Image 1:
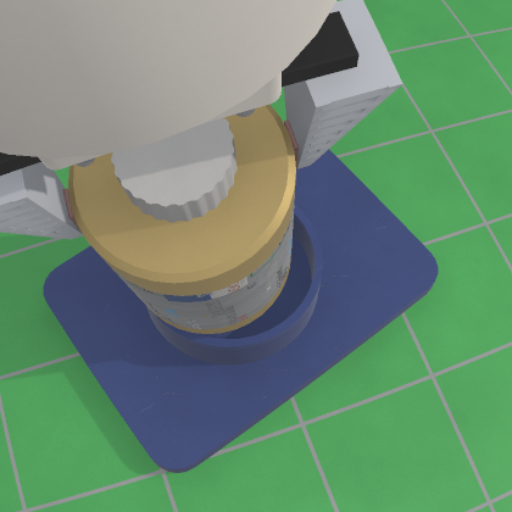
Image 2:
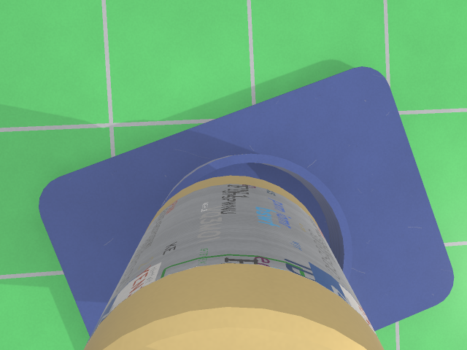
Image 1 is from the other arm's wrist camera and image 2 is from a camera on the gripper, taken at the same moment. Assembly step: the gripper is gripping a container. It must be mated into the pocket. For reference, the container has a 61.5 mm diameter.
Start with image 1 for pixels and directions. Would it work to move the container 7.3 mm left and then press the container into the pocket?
No. That move goes the wrong way. Tilt the container's rear end 3° right and 12° away from the camera, pivoting on its leading end. Shift the container 7.3 mm right. Then push it straight in.
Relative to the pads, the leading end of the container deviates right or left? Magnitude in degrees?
0°
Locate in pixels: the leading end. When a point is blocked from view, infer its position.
[210, 254]
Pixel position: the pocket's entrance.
[229, 259]
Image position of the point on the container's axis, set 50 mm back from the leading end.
[194, 210]
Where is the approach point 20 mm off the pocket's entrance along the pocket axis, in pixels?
[227, 233]
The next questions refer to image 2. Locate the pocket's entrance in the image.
[252, 257]
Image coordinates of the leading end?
[233, 263]
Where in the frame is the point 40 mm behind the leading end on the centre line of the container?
[233, 330]
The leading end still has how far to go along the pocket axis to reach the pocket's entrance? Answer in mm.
7.7 mm
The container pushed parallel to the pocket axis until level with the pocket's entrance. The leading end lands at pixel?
[231, 258]
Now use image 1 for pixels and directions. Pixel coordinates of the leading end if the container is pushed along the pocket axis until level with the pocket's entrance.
[211, 264]
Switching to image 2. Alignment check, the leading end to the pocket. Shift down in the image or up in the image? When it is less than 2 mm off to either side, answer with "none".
none
